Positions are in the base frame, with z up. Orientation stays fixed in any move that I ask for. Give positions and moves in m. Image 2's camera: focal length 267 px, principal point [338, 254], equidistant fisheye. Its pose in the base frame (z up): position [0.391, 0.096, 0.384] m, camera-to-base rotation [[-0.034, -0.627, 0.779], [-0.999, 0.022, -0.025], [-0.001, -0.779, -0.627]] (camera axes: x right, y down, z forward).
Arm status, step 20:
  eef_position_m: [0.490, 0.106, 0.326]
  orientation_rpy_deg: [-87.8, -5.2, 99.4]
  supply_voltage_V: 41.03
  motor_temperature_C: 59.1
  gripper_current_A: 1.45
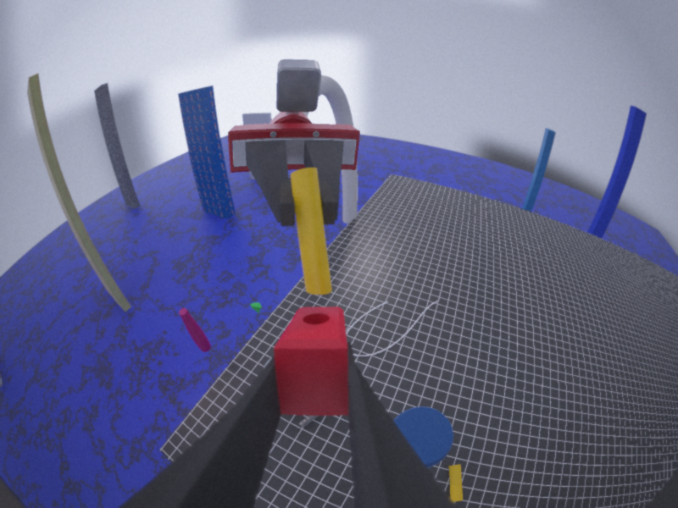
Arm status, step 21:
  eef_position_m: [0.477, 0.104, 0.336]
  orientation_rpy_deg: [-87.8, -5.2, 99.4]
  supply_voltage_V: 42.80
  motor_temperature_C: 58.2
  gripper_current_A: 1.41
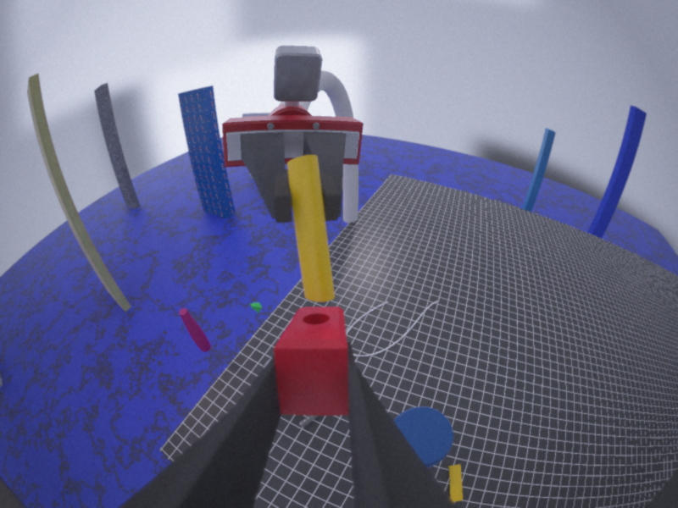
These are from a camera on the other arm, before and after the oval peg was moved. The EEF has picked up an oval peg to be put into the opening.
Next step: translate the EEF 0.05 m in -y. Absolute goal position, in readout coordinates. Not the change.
[0.477, 0.054, 0.336]
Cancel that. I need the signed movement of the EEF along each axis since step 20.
[-0.013, -0.002, 0.010]
